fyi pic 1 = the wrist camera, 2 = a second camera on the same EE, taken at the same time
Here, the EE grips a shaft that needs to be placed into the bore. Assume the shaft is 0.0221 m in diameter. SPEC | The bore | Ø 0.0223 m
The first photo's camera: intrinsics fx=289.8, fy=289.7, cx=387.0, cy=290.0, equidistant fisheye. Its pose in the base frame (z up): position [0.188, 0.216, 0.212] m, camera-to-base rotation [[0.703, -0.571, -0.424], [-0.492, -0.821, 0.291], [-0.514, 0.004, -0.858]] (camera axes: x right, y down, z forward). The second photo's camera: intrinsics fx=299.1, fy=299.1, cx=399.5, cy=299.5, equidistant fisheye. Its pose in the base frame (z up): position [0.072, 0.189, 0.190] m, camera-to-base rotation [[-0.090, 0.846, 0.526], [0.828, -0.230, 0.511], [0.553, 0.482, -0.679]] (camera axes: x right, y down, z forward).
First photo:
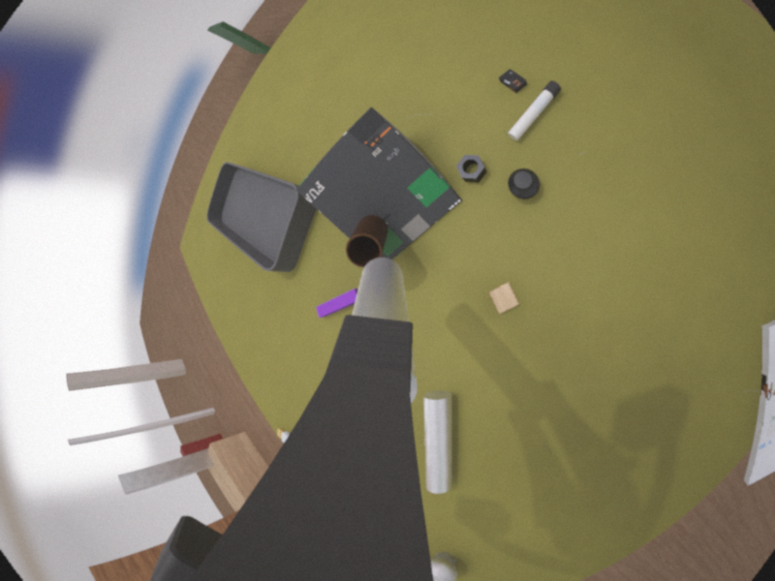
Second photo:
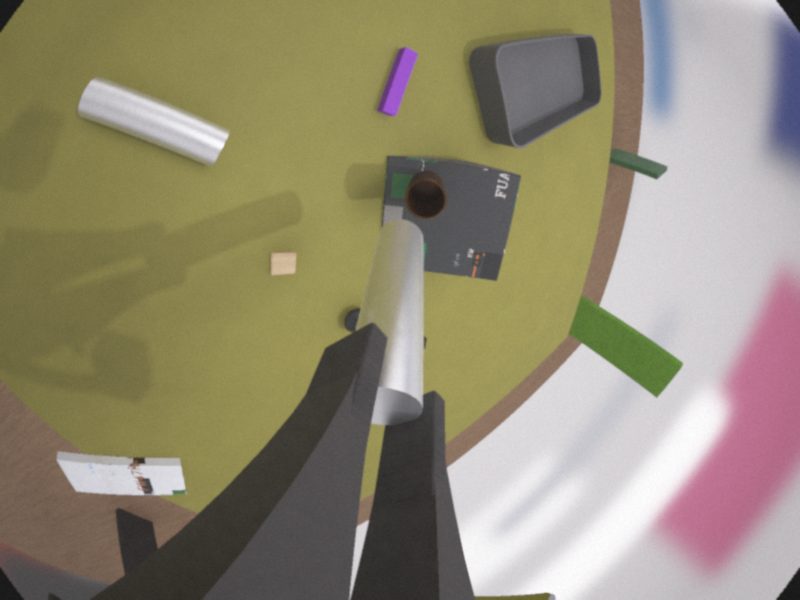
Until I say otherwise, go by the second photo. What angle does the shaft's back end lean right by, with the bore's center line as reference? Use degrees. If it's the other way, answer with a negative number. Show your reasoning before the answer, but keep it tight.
Leading end at (400, 239)
50 mm back along its center line: (392, 310)
If it were straight, that would be at (387, 290)
The difference has a component of 4.3 px right
At about 2.87 px/mm, that's 4.3 / 2.87 = 1.5 mm
Its back end leans asin(1.5 / 50) = 2° that way, so its leading end points left
=> +2
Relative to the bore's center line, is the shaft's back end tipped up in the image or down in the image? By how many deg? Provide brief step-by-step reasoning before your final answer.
Leading end at (400, 239)
50 mm back along its center line: (392, 310)
If it were straight, that would be at (387, 290)
The difference has a component of 21.2 px down in the image
At about 2.46 px/mm, that's 21.2 / 2.46 = 8.6 mm
Its back end leans asin(8.6 / 50) = 10° that way, so its leading end points up in the image
=> 10 degrees down
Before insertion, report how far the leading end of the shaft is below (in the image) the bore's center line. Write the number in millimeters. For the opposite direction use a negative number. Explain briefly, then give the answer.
Leading end at (400, 239), bore at (425, 199)
Gap along the axis ≈ 38.0 mm
Pushed straight in, it lands at (406, 218)
Its miss has a component of 19.7 px down in the image
Scale that way ≈ 1.61 px/mm
Offset = 19.7 / 1.61 = 12.2 mm
=> +12.2
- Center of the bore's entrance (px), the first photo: (363, 251)
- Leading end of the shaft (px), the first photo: (382, 277)
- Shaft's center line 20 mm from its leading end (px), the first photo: (381, 291)
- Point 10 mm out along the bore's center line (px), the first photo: (361, 257)
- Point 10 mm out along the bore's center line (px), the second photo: (425, 203)
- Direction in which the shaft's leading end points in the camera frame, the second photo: [0.06, -0.66, 0.75]
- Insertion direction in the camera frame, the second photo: [0.09, -0.52, 0.85]
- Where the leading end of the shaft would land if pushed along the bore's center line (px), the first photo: (388, 249)
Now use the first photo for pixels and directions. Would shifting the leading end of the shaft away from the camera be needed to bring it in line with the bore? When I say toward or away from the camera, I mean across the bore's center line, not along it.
Yes
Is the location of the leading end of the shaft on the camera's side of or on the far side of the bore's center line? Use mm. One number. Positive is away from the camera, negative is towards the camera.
-6.9
